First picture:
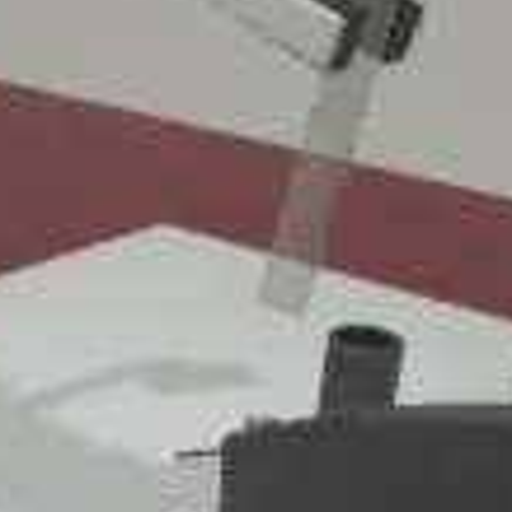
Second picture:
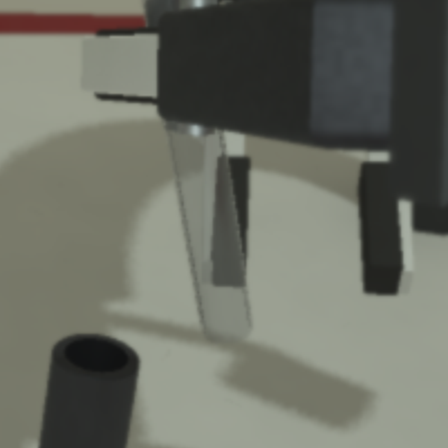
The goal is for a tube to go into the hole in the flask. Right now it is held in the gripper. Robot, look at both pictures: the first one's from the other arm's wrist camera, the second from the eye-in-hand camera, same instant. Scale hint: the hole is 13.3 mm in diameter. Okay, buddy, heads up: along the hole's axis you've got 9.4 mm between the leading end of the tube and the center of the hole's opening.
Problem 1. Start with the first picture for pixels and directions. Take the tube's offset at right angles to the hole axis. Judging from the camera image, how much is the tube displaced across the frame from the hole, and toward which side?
20.1 mm toward the left

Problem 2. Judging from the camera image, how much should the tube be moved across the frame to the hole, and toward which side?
20.1 mm toward the right

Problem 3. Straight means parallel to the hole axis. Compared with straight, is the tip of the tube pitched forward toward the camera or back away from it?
The tip is pitched forward toward the camera.

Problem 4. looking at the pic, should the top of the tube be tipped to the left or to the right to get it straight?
left

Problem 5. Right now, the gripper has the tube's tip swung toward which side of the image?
Left

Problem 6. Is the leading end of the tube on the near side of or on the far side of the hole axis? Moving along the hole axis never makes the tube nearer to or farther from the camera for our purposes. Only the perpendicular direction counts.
near side

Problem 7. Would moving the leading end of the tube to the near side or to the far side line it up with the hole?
far side
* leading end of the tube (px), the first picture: (280, 311)
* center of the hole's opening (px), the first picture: (366, 337)
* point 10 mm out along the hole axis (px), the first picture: (373, 296)
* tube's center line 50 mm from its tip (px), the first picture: (348, 75)
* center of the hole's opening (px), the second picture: (96, 354)
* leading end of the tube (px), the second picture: (227, 327)
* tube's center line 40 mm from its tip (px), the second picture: (199, 158)
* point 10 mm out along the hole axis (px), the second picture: (102, 311)
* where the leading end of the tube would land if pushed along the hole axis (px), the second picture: (219, 367)
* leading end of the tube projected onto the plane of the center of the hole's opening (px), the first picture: (275, 351)

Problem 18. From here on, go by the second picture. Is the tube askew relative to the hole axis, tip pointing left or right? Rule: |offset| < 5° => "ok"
right

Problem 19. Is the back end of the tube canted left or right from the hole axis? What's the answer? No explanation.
left
